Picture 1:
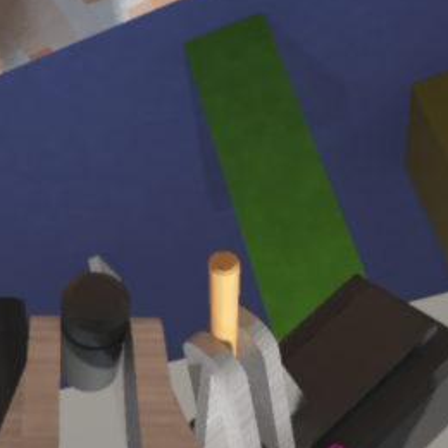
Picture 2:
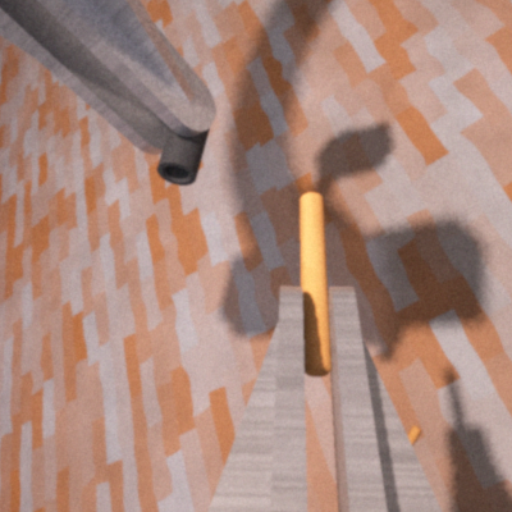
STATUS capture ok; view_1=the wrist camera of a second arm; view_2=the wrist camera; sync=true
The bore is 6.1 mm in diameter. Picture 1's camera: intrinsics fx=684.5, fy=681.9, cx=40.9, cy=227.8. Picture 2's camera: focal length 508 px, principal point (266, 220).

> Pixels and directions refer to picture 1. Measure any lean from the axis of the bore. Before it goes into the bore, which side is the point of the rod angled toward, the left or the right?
It's angled toward the left.
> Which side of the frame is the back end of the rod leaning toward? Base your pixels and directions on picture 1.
Right
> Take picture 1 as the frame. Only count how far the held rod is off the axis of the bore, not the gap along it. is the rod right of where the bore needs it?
yes
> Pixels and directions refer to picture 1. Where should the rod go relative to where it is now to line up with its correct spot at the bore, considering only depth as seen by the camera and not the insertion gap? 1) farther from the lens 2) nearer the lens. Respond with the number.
2
